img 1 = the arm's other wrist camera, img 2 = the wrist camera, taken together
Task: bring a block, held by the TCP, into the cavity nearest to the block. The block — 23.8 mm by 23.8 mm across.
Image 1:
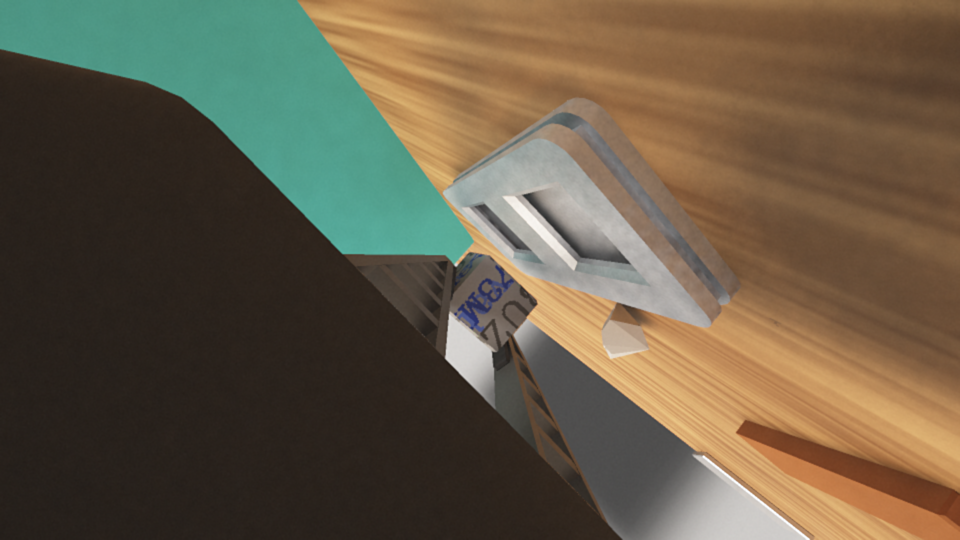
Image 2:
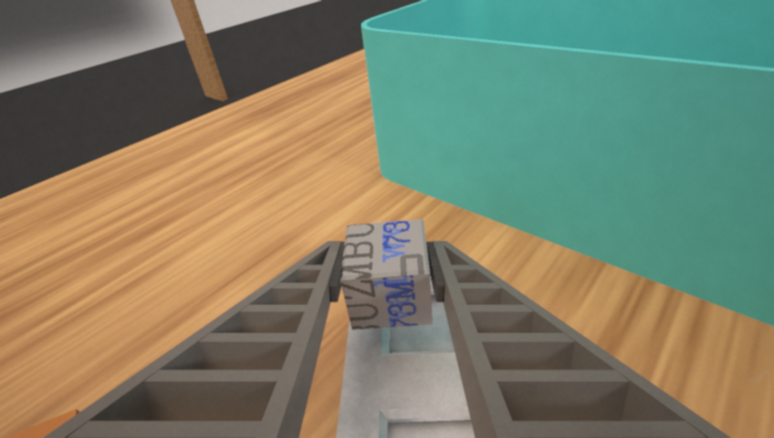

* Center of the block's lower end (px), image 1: (502, 274)
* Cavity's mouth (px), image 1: (500, 233)
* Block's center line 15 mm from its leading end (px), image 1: (474, 306)
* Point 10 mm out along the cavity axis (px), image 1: (481, 255)
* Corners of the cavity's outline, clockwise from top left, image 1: (466, 210), (485, 206), (539, 260), (511, 255)
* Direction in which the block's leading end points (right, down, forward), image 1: [0.66, -0.75, 0.09]
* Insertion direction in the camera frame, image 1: [0.66, -0.75, 0.09]
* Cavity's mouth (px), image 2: (426, 316)
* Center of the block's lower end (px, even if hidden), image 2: (392, 298)
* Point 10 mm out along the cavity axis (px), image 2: (424, 295)
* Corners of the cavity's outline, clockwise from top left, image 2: (389, 290), (459, 286), (469, 346), (388, 349)
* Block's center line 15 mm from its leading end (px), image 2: (387, 264)
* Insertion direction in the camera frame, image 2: [0.10, 0.80, 0.59]
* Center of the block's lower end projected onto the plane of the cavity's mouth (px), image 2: (394, 319)
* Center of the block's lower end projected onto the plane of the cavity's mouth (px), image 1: (520, 253)
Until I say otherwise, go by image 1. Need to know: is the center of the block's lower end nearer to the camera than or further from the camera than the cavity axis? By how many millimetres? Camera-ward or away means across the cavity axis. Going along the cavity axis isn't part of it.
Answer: 3 mm further
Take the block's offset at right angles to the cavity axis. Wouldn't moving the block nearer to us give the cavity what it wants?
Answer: Yes
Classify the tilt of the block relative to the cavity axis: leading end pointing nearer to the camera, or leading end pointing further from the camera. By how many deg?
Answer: 0°
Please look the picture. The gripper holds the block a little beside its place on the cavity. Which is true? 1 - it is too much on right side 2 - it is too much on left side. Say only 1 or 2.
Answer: 1
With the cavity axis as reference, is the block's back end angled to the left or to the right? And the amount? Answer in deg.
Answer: 0°
